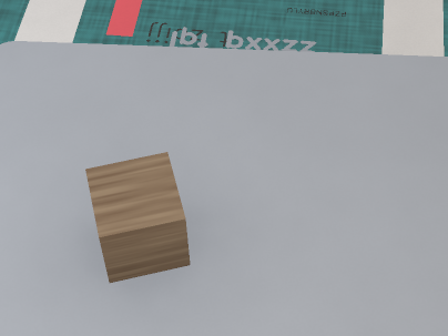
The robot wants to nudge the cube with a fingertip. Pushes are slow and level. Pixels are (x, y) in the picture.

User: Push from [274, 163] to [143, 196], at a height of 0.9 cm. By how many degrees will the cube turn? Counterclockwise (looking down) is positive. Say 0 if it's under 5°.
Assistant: 39
